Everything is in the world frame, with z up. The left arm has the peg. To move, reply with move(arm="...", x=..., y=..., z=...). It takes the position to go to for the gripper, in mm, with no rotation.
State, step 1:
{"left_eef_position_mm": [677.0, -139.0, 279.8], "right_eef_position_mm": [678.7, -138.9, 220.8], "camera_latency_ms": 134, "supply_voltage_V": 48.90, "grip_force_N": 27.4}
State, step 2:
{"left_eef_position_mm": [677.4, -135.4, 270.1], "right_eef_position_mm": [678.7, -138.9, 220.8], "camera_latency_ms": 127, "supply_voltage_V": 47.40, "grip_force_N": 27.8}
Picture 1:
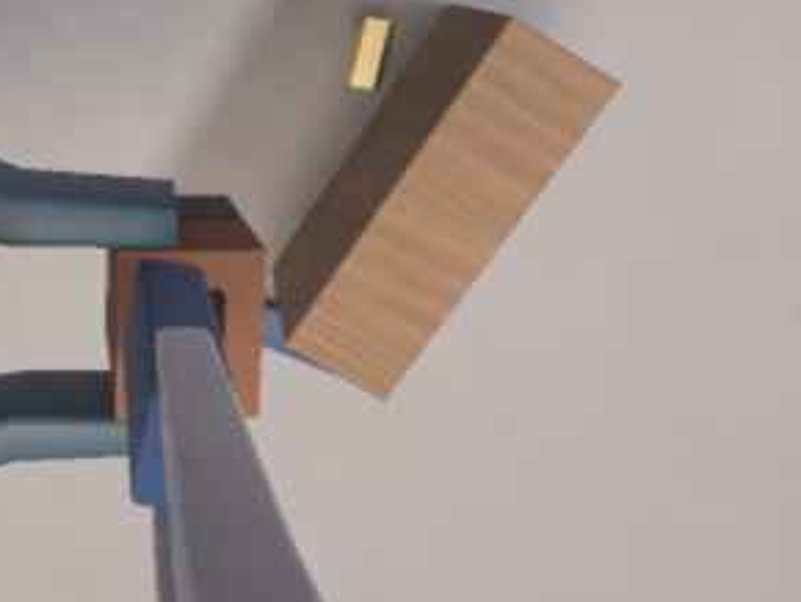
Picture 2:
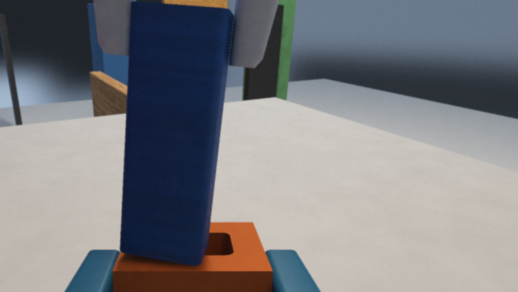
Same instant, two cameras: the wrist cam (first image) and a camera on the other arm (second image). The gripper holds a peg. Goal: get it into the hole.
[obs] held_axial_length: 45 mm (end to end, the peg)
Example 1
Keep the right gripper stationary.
move(arm="right", x=678.7, y=-138.9, z=220.8)
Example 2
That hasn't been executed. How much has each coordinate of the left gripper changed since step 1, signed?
[0.4, 3.6, -9.7]
